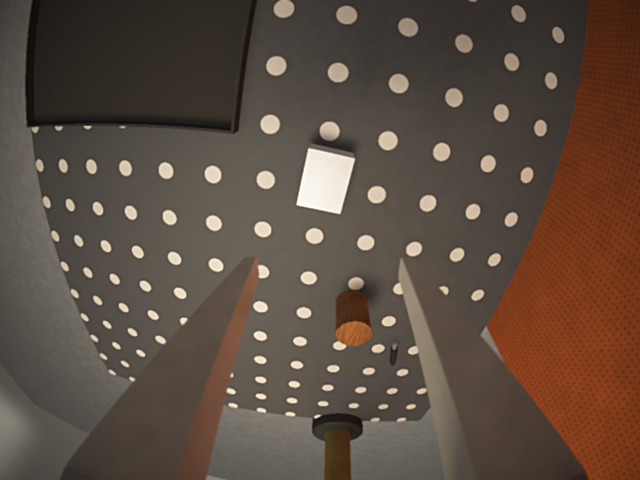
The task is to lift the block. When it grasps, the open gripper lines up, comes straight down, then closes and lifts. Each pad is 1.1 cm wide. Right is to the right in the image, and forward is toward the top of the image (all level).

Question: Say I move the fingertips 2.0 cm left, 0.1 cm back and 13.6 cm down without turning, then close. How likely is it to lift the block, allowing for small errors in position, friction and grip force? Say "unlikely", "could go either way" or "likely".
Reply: unlikely
